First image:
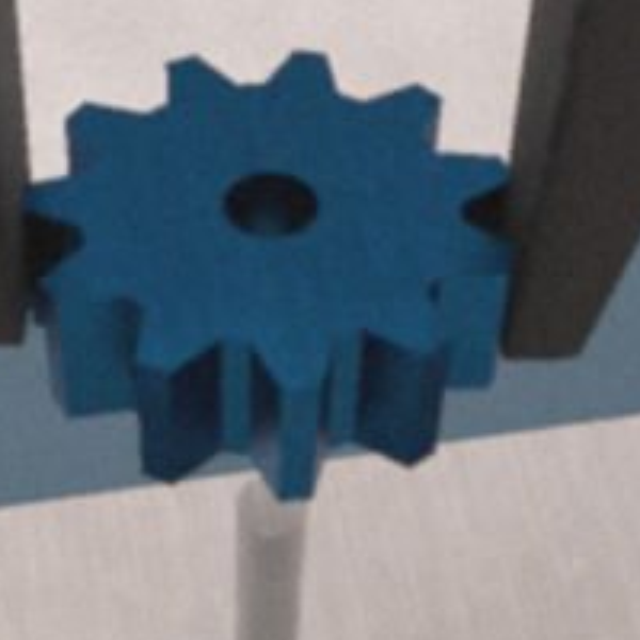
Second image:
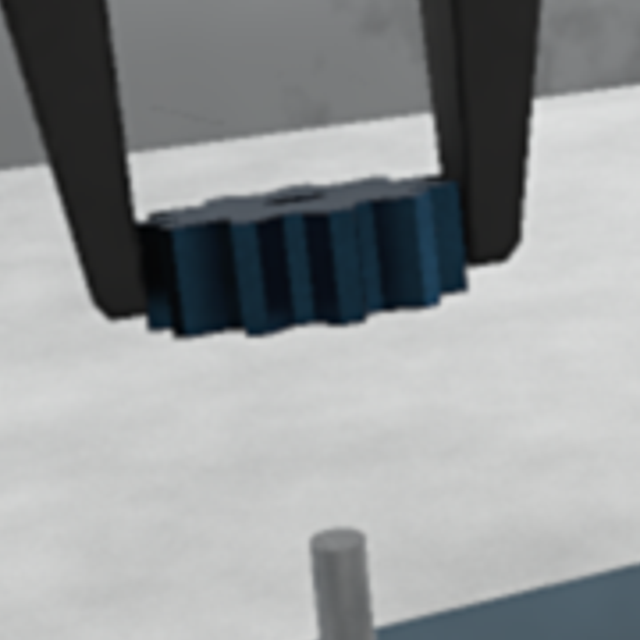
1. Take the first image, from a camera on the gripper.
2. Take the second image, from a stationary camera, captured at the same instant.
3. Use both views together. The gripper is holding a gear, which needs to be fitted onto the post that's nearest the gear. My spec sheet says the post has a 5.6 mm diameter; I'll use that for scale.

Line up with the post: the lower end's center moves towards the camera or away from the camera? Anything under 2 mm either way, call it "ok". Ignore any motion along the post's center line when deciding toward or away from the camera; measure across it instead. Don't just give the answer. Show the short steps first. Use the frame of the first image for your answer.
The first image: lower end at [267, 322], post at [271, 505]
The second image: lower end at [306, 308], post at [337, 539]
Let g be the gap along the axis, d the offset away from the first image's camera, and s the offset to the right in the first image
s ≈ -0.8 mm
In the first image it looks 12.0 mm out along the axis: 0.5 g + 0.87 d = 12.0
In the second image it looks 22.0 mm out along the axis: 0.92 g + 0.38 d + 0.05 s = 22.0
Solving: g = 23.9 mm, d = 0.0 mm
Answer: ok
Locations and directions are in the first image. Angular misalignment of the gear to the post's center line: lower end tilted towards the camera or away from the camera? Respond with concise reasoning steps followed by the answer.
Lower end at [267, 322]
10 mm back along its center line: [270, 207]
If it were straight, that would be at [270, 225]
The difference has a component of 19.9 px away from the camera
At about 12.97 px/mm, that's 19.9 / 12.97 = 1.5 mm
Its upper end leans asin(1.5 / 10) = 9° that way, so its lower end points towards the camera
Answer: Towards
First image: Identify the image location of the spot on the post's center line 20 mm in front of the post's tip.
[278, 357]
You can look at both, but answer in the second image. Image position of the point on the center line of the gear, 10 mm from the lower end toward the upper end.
[294, 201]
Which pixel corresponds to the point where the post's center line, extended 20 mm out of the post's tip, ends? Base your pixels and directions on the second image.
[318, 345]
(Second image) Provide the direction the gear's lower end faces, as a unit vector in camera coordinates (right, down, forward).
[0.14, 0.96, 0.26]
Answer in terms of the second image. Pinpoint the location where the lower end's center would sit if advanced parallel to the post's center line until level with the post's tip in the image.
[329, 539]
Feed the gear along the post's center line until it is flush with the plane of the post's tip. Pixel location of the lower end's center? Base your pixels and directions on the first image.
[261, 503]
